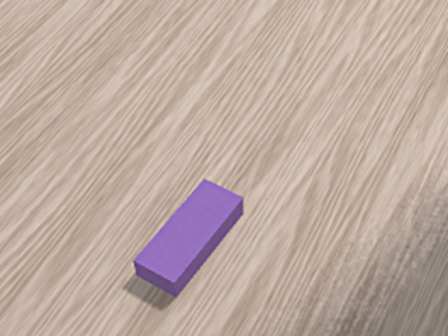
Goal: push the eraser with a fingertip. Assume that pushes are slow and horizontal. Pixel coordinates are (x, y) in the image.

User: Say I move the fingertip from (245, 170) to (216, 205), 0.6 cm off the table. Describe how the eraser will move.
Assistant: It slides along with almost no turn.
